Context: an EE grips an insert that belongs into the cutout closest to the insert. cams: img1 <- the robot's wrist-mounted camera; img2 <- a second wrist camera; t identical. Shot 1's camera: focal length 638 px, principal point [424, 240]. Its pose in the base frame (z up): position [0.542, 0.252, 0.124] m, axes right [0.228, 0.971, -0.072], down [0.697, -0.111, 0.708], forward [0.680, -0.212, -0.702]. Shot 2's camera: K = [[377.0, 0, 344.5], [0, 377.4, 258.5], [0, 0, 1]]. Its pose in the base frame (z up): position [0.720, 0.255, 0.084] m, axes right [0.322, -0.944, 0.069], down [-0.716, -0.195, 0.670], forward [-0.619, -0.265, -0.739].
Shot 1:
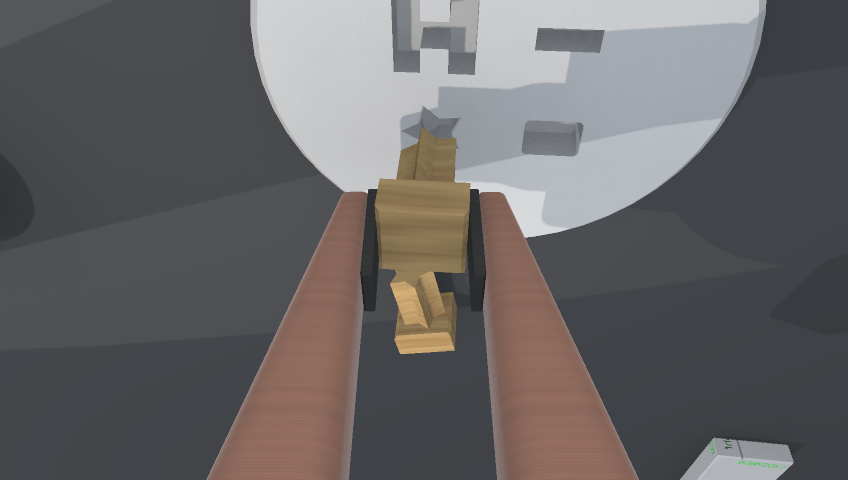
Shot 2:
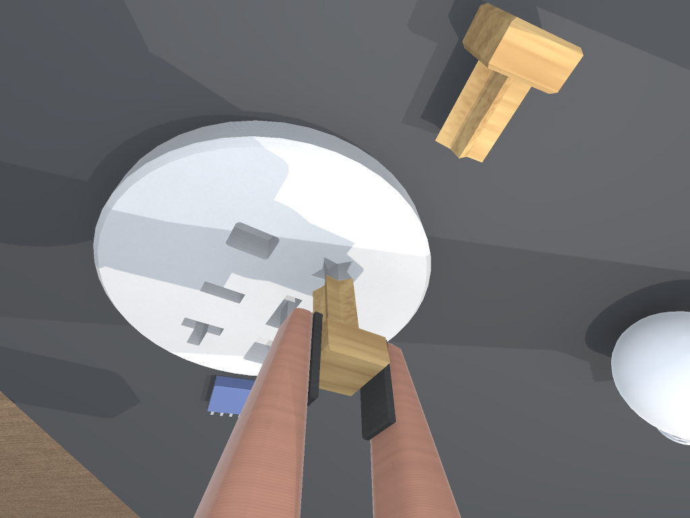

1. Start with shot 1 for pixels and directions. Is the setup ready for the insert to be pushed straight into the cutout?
Yes. It's lined up and straight, so push it straight in.
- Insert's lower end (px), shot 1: [431, 151]
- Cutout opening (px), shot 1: [433, 133]
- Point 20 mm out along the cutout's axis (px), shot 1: [427, 184]
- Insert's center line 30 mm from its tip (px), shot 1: [422, 237]
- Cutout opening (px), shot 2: [334, 273]
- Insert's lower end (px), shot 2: [335, 289]
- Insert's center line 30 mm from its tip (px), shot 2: [340, 368]
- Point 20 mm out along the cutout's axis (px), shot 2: [337, 319]
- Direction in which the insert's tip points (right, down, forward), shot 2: [-0.07, -0.67, 0.74]
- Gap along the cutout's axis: 7.5 mm
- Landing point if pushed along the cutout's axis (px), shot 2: [334, 273]
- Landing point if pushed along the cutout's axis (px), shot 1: [433, 133]
